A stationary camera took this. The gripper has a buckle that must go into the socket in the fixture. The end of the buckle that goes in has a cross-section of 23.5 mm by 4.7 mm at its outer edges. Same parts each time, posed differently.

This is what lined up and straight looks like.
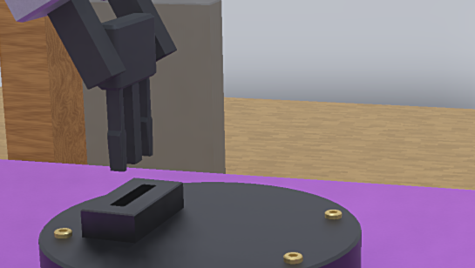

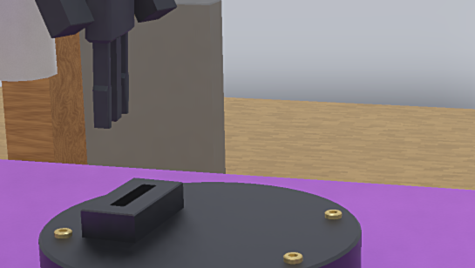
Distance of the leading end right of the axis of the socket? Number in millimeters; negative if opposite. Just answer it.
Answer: -5.4
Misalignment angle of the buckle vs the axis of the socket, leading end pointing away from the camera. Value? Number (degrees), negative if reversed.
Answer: +1.1
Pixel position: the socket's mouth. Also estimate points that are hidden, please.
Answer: (133, 195)

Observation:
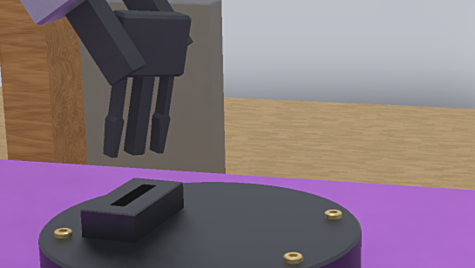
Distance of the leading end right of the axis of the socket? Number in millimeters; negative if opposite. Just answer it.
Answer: +0.7
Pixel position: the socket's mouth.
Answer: (133, 195)

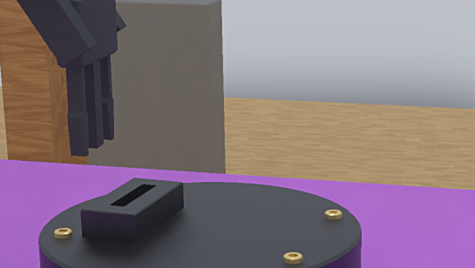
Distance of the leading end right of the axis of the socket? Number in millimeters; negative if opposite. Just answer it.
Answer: -11.2
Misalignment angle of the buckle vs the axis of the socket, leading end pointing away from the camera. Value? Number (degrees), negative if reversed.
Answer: +0.4
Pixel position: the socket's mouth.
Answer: (133, 195)

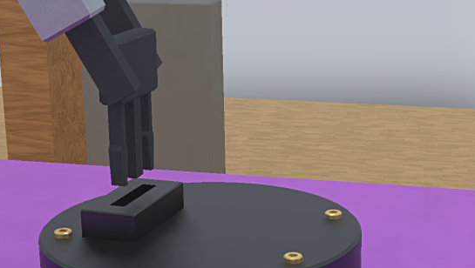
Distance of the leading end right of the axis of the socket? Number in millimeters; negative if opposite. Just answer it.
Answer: +0.1
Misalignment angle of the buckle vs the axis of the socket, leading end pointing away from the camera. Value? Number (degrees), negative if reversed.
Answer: +0.1
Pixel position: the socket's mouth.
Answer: (133, 195)

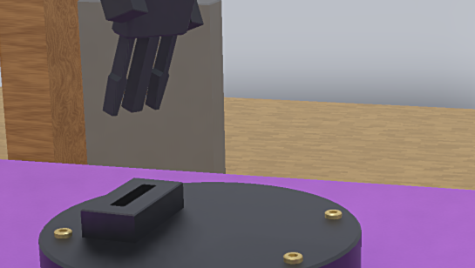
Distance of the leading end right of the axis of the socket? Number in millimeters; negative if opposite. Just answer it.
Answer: +0.6
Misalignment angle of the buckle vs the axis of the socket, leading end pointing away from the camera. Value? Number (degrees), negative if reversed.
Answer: +8.7
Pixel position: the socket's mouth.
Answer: (133, 195)

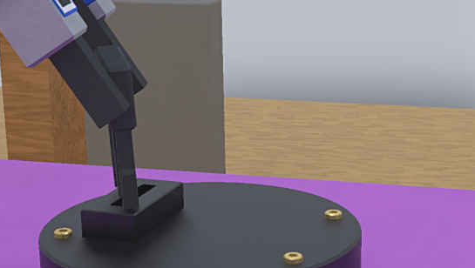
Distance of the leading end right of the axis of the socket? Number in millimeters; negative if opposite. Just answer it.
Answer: -2.2
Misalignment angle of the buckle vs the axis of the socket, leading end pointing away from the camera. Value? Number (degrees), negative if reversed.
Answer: +5.0
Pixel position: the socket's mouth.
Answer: (133, 195)

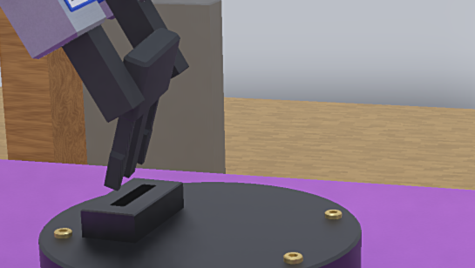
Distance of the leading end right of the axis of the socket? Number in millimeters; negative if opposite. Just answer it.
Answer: -2.5
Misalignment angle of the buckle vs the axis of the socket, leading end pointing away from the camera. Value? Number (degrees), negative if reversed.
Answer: +16.6
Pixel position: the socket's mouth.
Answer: (133, 195)
